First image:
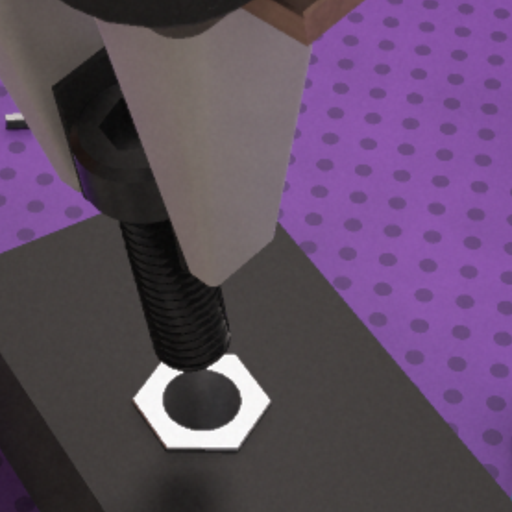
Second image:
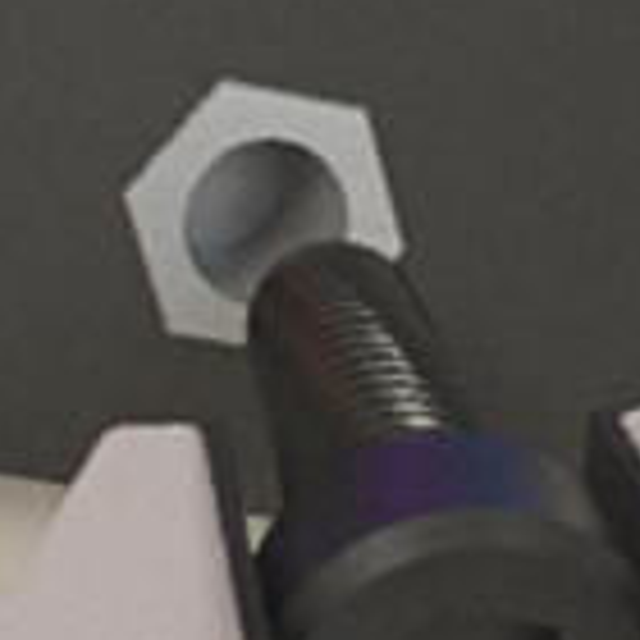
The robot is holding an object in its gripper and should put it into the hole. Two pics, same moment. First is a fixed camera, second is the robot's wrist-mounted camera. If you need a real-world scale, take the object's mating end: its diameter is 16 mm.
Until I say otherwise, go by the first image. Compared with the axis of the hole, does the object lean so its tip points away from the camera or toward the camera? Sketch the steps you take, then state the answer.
Tip at [192, 342]
30 mm back along its center line: [168, 243]
If it were straight, that would be at [195, 237]
The difference has a component of 5.4 px toward the camera
At about 3.97 px/mm, that's 5.4 / 3.97 = 1.4 mm
Its tail end leans asin(1.4 / 30) = 3° that way, so its tip points away from the camera
Answer: away
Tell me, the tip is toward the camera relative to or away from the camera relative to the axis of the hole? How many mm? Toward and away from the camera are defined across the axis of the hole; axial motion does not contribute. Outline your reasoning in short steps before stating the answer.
The first image: tip at [192, 342], hole at [201, 399]
The second image: tip at [331, 322], hole at [266, 224]
Let g be the gap along the axis, d the offset away from the first image's camera, and s the offset to the right in the first image
s ≈ -2.3 mm
In the first image it looks 11.3 mm out along the axis: 0.62 g + 0.79 d = 11.3
In the second image it looks 10.0 mm out along the axis: 0.25 g - 0.97 d + 0.02 s = 10.0
Solving: g = 23.7 mm, d = -4.3 mm
Answer: toward, 4.3 mm
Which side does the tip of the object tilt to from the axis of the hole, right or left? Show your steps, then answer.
Tip at [192, 342]
30 mm back along its center line: [168, 243]
If it were straight, that would be at [195, 237]
The difference has a component of 26.6 px left
At about 5.44 px/mm, that's 26.6 / 5.44 = 4.9 mm
Its tail end leans asin(4.9 / 30) = 9° that way, so its tip points right
Answer: right
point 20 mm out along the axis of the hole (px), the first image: [204, 337]
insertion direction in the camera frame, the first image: [0.00, 0.63, 0.78]
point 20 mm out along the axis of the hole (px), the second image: [307, 262]
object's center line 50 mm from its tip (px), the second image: [431, 606]
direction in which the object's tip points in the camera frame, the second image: [-0.04, -0.50, 0.87]
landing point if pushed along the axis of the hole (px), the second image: [280, 270]
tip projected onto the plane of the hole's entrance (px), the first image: [190, 415]
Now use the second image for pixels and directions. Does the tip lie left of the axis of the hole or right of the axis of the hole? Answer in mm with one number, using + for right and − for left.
1.5
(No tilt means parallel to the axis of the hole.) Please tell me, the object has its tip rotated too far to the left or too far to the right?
Too far to the right.
